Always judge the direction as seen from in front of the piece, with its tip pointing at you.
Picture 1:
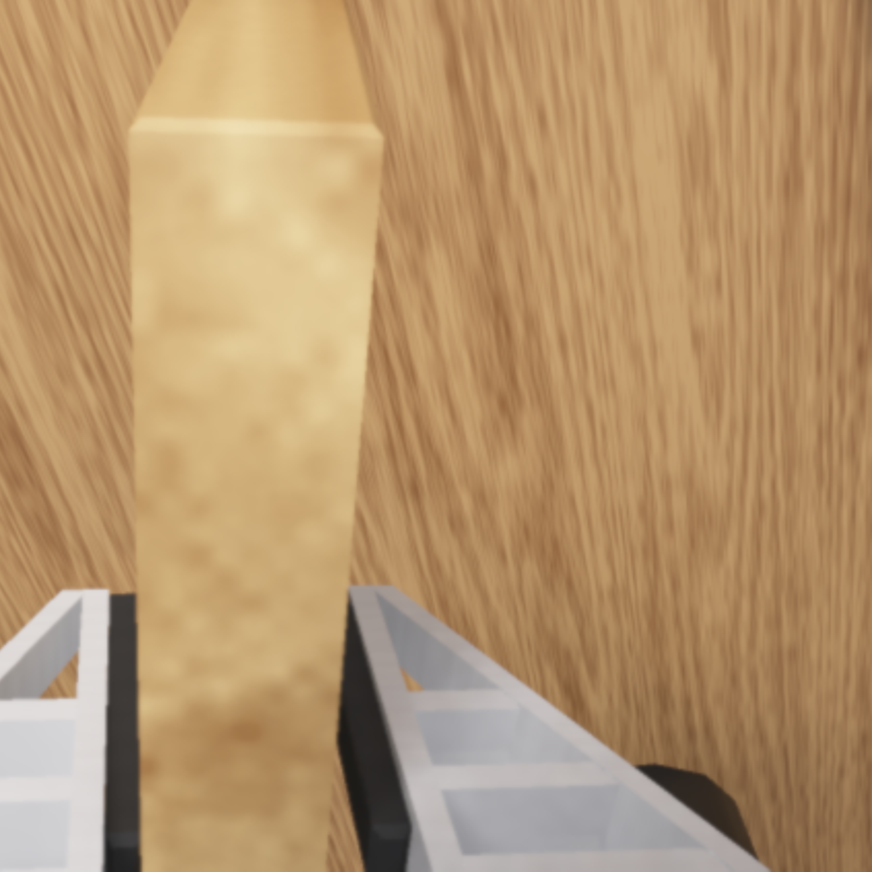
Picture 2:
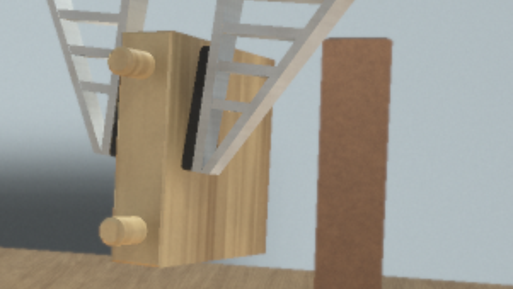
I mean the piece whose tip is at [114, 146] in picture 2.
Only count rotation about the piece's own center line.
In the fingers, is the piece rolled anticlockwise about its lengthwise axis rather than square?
Yes

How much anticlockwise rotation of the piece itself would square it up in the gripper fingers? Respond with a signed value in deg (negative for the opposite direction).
-7
